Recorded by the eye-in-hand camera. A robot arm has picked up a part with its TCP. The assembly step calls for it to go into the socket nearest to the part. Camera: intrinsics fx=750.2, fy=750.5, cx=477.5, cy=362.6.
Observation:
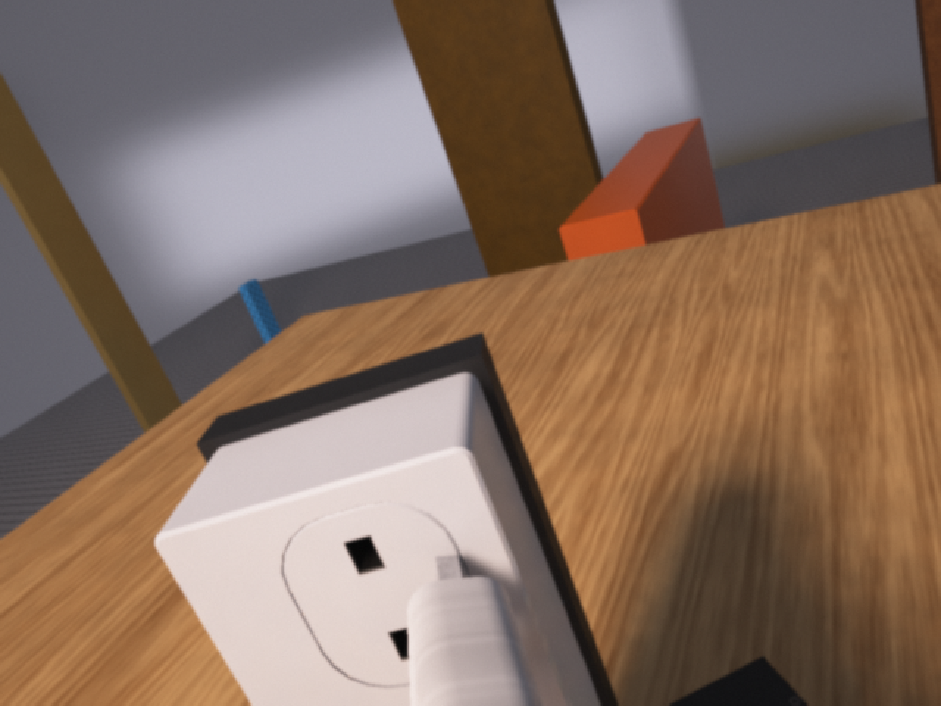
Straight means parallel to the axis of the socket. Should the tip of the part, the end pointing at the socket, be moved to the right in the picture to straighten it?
Yes
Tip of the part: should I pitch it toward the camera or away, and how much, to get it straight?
Toward, 5°
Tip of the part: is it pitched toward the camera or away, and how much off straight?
Away, 5°
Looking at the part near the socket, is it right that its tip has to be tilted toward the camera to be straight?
Yes
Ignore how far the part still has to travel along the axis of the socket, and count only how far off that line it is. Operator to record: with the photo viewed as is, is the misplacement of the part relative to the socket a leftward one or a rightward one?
Rightward
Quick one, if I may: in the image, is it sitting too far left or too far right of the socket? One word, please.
right
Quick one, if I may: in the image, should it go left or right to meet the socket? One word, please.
left
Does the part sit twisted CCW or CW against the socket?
It sits twisted 19° CW.
